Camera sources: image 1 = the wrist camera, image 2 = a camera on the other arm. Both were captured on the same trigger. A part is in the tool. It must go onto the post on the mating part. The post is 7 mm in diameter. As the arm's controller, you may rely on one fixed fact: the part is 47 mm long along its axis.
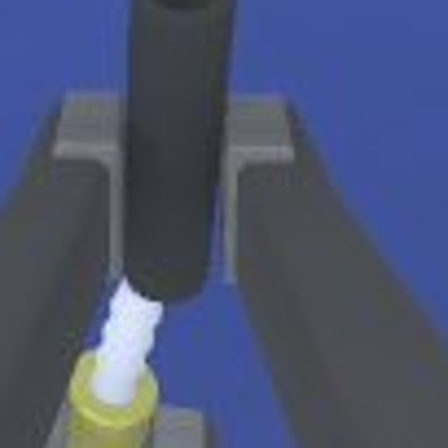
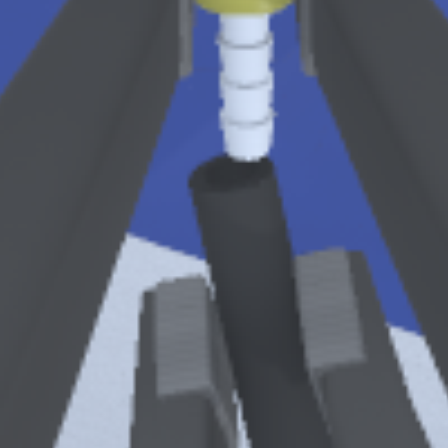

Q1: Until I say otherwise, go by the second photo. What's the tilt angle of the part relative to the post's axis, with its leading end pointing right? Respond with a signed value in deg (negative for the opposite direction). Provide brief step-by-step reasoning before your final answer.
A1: Leading end at (230, 171)
30 mm back along its center line: (275, 372)
If it were straight, that would be at (236, 364)
The difference has a component of 38.3 px right
At about 7.4 px/mm, that's 38.3 / 7.4 = 5.2 mm
Its tail end leans asin(5.2 / 30) = 10° that way, so its leading end points left
Answer: -10
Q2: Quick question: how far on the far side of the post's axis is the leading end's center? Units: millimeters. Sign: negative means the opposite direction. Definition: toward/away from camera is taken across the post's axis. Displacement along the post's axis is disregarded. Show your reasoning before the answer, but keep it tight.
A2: The second photo: leading end at (230, 171), post at (248, 148)
The first photo: leading end at (166, 268), post at (143, 285)
Let g be the gap along the axis, d the offset away from the second photo's camera, and s the offset to the right in the second photo
s ≈ -2.3 mm
In the second photo it looks 2.8 mm out along the axis: 0.86 g - 0.51 d = 2.8
In the first photo it looks 2.8 mm out along the axis: 0.67 g + 0.72 d - 0.15 s = 2.8
Solving: g = 3.4 mm, d = 0.2 mm
Answer: 0.2
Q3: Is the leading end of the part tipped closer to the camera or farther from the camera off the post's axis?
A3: farther
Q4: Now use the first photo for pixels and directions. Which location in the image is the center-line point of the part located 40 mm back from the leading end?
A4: (180, 37)
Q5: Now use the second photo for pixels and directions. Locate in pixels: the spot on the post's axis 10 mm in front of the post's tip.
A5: (249, 216)
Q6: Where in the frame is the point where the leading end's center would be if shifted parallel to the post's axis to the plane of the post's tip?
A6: (230, 148)
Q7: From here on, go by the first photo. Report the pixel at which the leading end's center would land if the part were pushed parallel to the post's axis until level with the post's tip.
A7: (160, 286)
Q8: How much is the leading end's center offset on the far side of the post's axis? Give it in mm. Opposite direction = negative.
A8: 0.8
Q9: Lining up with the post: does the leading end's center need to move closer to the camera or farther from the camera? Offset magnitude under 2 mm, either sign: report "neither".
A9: neither
